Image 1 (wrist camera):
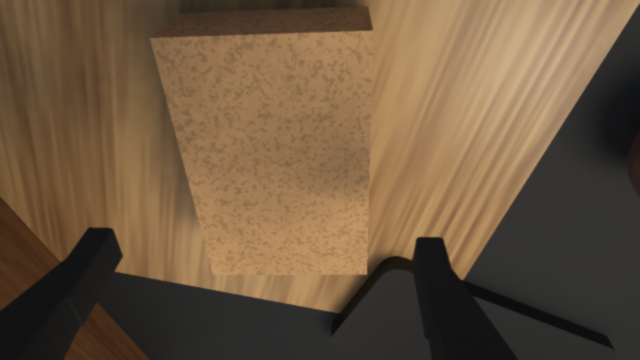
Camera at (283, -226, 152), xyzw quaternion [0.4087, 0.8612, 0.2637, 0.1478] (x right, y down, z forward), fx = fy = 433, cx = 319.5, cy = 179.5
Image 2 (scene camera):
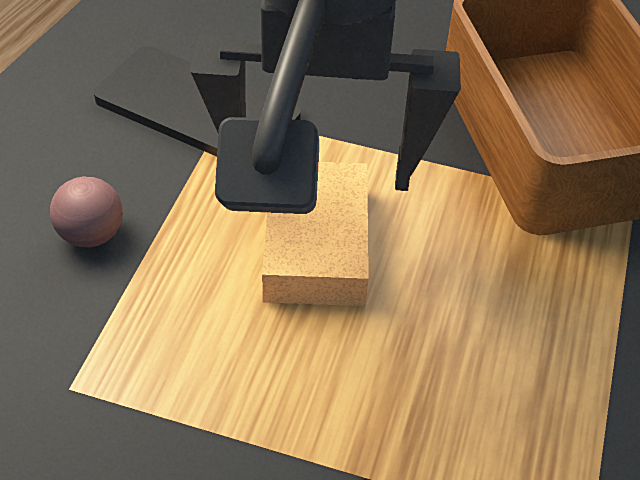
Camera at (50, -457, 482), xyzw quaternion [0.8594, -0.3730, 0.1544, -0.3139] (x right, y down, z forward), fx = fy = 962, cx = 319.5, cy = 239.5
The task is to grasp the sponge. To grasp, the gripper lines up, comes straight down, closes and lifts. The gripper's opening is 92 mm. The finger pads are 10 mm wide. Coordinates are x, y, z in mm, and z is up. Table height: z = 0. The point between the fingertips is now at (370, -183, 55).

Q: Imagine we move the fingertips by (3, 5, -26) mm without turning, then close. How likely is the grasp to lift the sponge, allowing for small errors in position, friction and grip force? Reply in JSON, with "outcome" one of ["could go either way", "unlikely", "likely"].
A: {"outcome": "could go either way"}
